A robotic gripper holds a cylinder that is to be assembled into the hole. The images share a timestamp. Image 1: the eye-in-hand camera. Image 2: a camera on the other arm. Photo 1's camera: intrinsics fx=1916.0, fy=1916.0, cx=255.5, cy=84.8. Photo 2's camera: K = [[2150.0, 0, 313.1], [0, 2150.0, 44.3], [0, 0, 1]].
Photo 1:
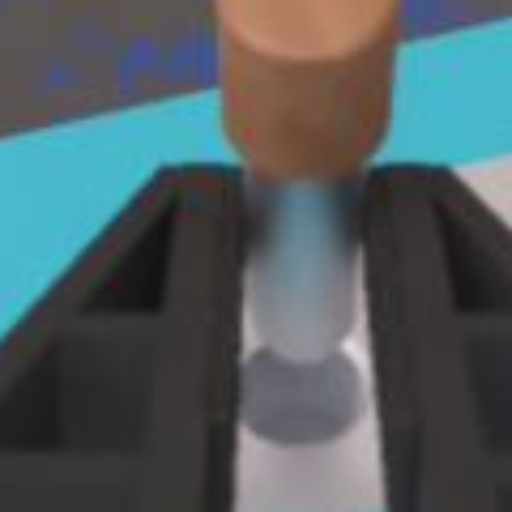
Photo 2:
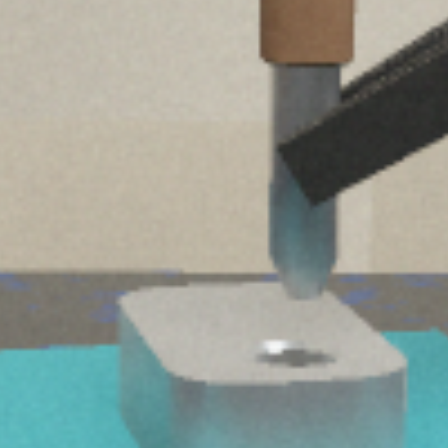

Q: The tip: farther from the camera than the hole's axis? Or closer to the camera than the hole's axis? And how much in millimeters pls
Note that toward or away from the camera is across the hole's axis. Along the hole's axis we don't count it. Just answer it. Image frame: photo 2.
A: Farther, 0.1 mm

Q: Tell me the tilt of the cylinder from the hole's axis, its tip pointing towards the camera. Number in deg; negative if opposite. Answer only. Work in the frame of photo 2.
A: 0

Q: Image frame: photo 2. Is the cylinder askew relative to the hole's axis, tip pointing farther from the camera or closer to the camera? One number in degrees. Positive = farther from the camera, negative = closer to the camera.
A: 0
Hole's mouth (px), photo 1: (299, 382)
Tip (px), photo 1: (301, 345)
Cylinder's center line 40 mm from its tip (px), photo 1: (307, 34)
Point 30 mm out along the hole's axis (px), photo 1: (303, 178)
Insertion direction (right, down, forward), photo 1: [0.01, 0.63, 0.77]
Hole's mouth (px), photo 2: (295, 353)
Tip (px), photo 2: (303, 296)
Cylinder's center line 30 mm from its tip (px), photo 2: (306, 68)
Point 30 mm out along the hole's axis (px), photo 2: (299, 127)
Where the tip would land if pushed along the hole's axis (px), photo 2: (302, 353)
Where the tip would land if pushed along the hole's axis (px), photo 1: (301, 391)
